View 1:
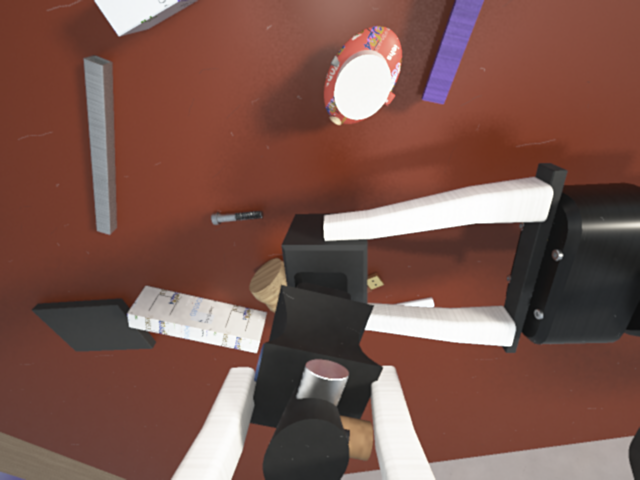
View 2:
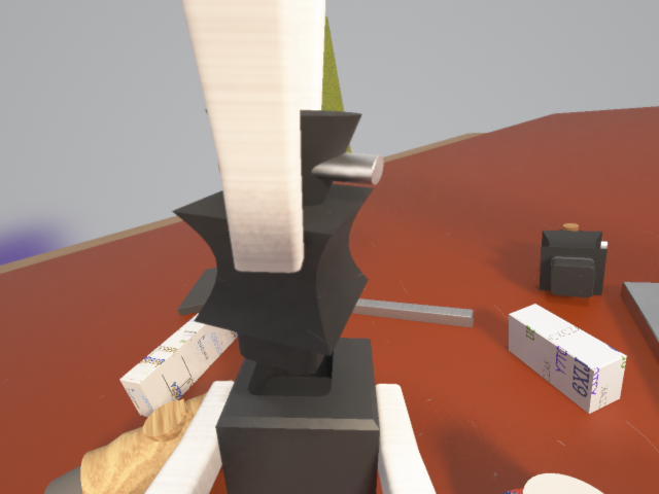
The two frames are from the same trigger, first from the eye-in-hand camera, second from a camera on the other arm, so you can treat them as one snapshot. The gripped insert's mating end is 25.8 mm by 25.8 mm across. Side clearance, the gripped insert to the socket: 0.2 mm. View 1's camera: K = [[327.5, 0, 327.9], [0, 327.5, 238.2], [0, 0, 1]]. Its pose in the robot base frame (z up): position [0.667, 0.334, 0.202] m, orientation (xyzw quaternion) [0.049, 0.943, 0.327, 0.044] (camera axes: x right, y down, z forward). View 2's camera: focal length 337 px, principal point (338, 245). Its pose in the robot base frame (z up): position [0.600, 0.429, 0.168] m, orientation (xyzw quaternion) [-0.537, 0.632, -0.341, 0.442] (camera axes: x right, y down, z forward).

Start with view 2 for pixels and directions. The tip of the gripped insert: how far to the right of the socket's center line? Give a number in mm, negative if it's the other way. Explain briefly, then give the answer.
Tip at (292, 340), socket at (294, 366)
Gap along the axis ≈ 10.4 mm
Pushed straight in, it lands at (293, 366)
Its miss has a component of 0.2 px left
Scale that way ≈ 2.97 px/mm
Offset = 0.2 / 2.97 = 0.1 mm
Answer: -0.1
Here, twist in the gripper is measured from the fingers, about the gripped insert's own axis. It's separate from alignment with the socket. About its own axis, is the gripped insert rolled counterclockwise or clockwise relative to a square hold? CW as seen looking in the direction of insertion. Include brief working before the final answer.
Across its tip, its midline runs from (259, 332) to (327, 349)
Square in the fingers, that would run from (255, 339) to (329, 341)
So it's rolled about 17° clockwise
Answer: clockwise
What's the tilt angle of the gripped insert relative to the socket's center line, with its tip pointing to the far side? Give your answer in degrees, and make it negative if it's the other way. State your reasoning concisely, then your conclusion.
Tip at (292, 340)
20 mm back along its center line: (289, 288)
If it were straight, that would be at (289, 286)
The difference has a component of 1.9 px to the near side
At about 1.55 px/mm, that's 1.9 / 1.55 = 1.2 mm
Its rear end leans asin(1.2 / 20) = 3° that way, so its tip points to the far side
Answer: +3
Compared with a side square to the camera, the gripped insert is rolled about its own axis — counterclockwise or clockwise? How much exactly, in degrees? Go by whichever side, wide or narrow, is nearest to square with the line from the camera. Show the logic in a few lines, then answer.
Across its tip, its midline runs from (259, 332) to (327, 349)
Square to the camera, that would run from (254, 344) to (329, 337)
So it's rolled about 27° clockwise
Answer: clockwise, 27°
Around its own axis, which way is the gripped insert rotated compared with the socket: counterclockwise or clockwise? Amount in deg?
clockwise, 17°
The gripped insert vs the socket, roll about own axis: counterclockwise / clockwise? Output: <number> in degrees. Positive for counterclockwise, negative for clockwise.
-17
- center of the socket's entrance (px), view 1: (321, 294)
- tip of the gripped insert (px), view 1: (319, 307)
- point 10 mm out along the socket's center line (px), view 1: (319, 306)
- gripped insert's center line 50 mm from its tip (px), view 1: (310, 400)
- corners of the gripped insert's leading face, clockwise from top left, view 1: (299, 281), (351, 292), (337, 332), (289, 321)
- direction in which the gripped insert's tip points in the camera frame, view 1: [0.03, -0.44, 0.90]
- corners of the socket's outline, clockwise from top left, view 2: (264, 341), (334, 342), (330, 396), (244, 395)
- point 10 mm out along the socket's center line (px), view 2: (292, 341)
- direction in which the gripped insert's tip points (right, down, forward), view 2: [-0.02, 0.91, 0.42]
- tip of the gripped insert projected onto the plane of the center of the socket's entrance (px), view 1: (321, 294)
